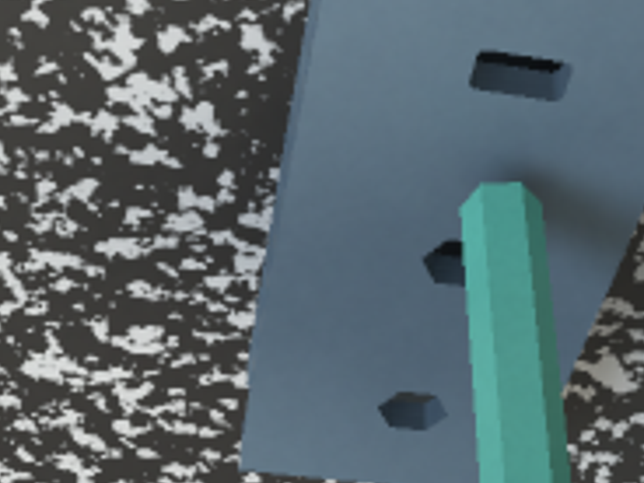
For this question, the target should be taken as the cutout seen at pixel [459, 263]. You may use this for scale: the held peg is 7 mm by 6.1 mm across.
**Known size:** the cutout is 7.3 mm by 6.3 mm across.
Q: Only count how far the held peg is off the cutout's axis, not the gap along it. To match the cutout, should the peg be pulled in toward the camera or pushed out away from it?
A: Pushed out
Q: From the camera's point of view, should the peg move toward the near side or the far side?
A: Toward the far side.
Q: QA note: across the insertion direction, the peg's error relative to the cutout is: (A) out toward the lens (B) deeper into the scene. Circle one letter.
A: A
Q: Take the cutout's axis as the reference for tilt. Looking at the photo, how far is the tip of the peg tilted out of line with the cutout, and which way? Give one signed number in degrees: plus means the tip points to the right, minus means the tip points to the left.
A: -3°
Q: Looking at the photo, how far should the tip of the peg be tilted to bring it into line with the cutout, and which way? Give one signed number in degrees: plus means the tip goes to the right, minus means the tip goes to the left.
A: 3°
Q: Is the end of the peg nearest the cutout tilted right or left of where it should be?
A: left
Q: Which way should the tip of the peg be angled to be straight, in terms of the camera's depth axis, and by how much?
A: Away from the camera, 4°
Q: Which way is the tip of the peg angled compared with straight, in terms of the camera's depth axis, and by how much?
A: Toward the camera, 4°
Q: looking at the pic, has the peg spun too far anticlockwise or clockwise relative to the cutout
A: anticlockwise
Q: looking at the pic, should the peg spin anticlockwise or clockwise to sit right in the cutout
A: clockwise
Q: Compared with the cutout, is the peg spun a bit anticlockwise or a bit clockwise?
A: anticlockwise
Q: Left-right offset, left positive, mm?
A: -3.8 mm
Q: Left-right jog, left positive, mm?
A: 3.8 mm
